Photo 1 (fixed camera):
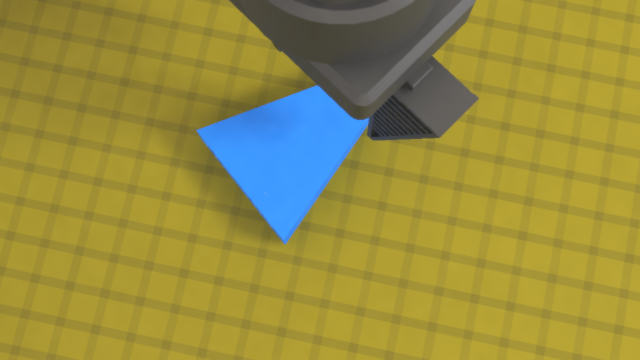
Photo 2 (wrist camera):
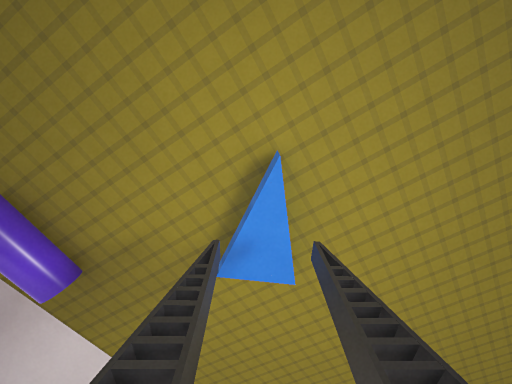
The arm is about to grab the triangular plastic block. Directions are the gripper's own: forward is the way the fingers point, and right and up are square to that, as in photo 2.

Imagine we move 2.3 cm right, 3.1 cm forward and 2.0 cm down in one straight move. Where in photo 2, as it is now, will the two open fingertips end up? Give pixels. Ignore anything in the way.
[254, 245] and [326, 247]

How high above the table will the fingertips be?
2.6 cm

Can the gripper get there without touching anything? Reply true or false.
true
